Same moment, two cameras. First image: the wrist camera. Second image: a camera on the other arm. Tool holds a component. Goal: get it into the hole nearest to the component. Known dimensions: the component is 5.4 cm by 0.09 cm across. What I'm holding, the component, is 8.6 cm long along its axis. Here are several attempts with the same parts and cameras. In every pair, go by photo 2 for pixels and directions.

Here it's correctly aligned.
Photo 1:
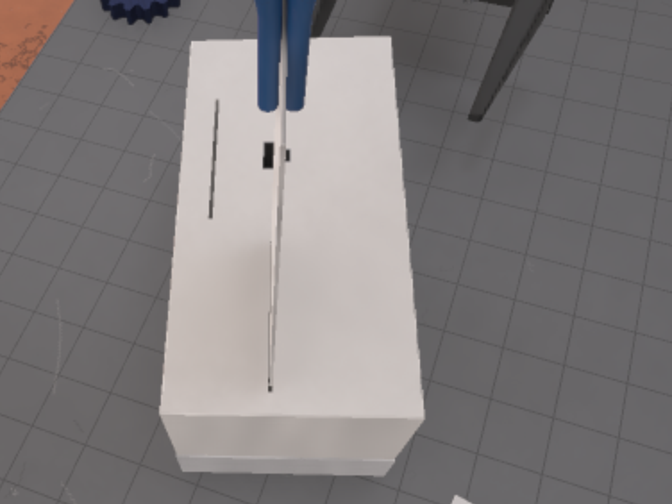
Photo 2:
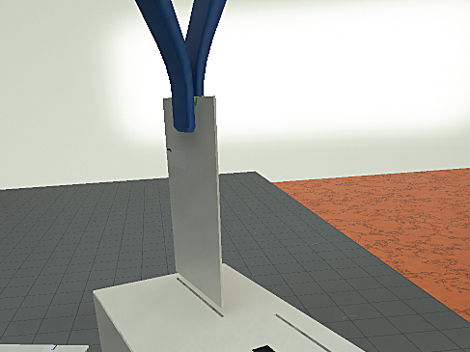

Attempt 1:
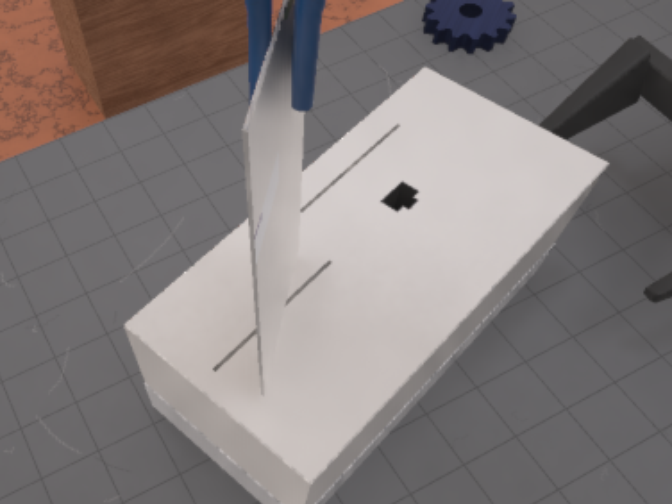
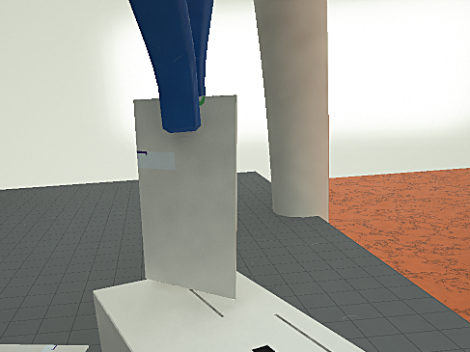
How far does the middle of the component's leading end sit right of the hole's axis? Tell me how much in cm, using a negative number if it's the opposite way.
-0.45
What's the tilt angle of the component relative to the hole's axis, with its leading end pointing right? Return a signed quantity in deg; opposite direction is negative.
-2
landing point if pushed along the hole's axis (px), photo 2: [188, 296]
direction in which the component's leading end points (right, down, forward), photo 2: [0.03, 0.93, 0.36]

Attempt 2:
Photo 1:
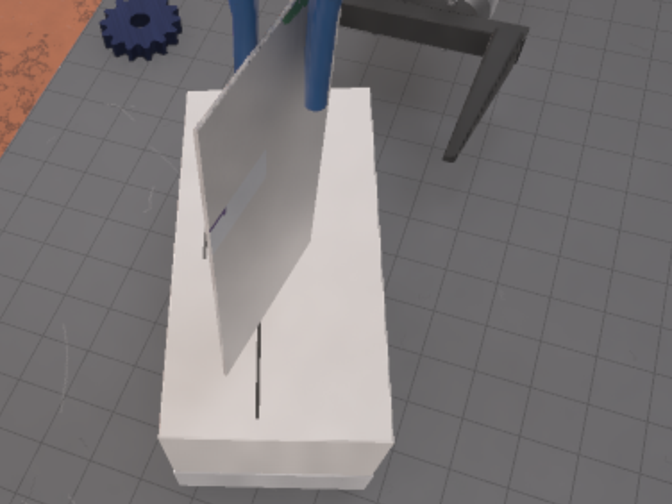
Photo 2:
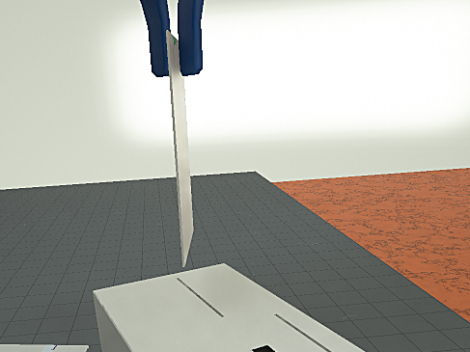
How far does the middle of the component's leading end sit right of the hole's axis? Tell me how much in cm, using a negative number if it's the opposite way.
-0.28
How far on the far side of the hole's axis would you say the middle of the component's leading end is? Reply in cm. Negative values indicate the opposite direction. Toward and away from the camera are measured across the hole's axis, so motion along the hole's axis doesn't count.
-0.13
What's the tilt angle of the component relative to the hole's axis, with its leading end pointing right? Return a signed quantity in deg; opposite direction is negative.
0
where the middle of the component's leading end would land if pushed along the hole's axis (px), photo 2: [191, 296]
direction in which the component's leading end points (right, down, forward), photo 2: [0.05, 0.92, 0.39]

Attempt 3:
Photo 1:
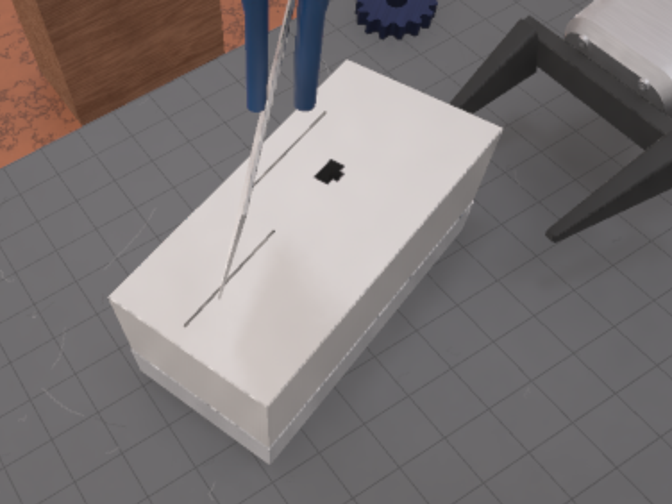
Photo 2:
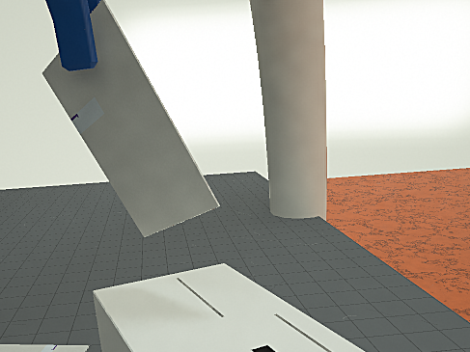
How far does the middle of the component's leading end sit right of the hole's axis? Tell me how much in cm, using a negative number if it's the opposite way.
-0.68
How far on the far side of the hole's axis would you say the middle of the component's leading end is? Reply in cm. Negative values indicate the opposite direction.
-0.24
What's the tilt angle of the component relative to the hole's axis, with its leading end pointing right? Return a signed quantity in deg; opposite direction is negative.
27
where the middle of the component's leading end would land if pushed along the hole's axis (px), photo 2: [184, 298]
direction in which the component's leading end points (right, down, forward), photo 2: [0.50, 0.82, 0.27]

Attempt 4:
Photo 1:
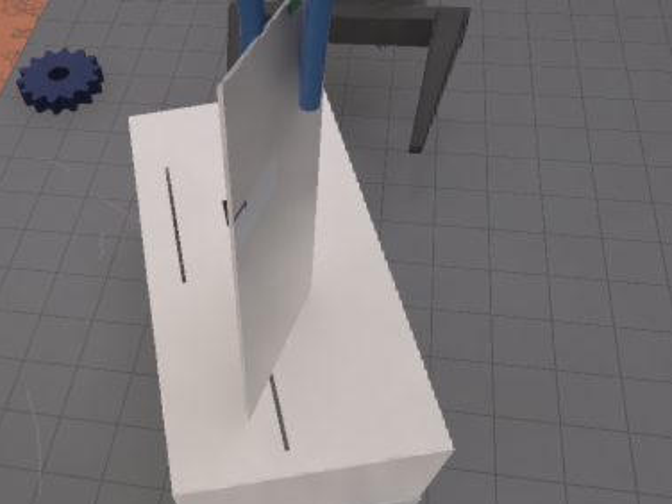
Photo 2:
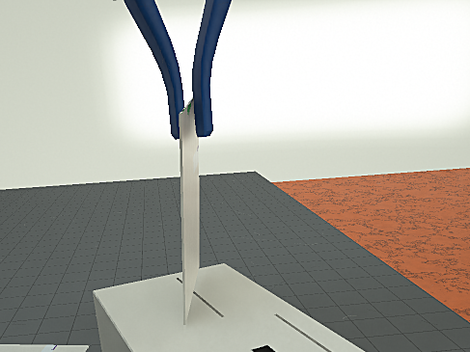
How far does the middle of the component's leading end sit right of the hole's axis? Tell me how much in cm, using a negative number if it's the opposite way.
-0.26
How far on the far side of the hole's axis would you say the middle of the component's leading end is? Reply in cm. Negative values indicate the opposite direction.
-0.47
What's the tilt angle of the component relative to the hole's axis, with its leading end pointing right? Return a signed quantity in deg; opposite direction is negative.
-3
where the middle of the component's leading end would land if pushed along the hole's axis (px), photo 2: [192, 299]
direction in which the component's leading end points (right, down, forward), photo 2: [0.00, 0.86, 0.50]

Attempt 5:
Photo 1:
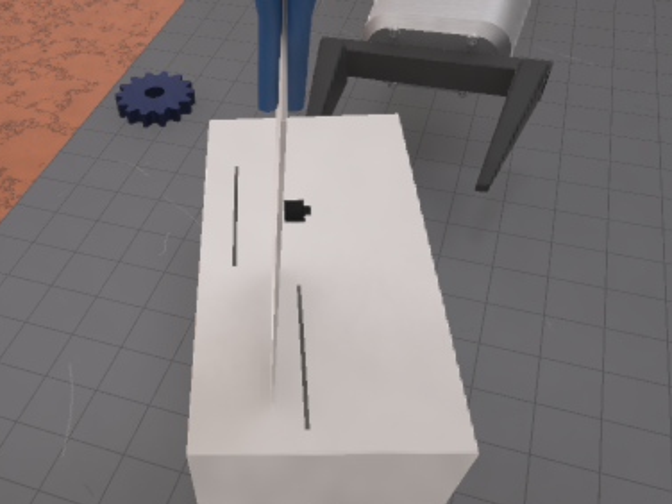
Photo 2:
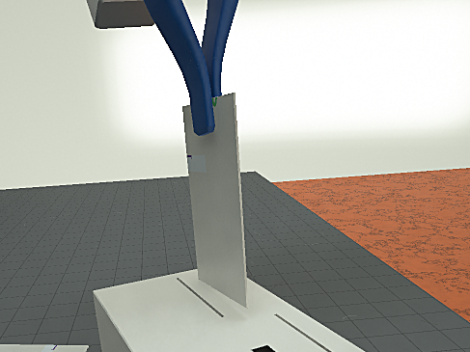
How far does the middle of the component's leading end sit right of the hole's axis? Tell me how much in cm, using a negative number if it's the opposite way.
1.12
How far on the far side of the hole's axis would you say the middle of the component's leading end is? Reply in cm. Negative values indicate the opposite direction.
-0.36
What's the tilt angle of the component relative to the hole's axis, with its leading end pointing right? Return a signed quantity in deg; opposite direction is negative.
2
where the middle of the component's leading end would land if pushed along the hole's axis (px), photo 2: [220, 297]
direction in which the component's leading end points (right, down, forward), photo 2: [0.09, 0.95, 0.31]
